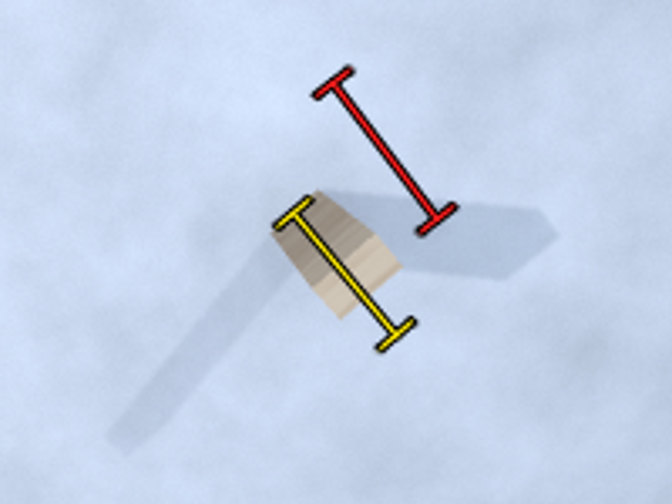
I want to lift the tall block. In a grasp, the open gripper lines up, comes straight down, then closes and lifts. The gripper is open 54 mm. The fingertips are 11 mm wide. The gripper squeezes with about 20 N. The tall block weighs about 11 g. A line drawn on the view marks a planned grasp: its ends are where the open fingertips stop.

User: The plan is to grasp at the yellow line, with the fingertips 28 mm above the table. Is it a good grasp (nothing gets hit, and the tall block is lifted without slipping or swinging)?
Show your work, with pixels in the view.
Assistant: Open fingertips: (293, 213) and (396, 335)
Way in: clear.
The fingers overlap it by 42 mm from their tips.
Width at the pads: 20 mm
Once gripped, the pads press on it head-on.
Weight: about 11 g
Center of mass: (327, 247), 1 mm horizontally from the middle of where it's gripped
The pads can hold that.
Answer: Yes
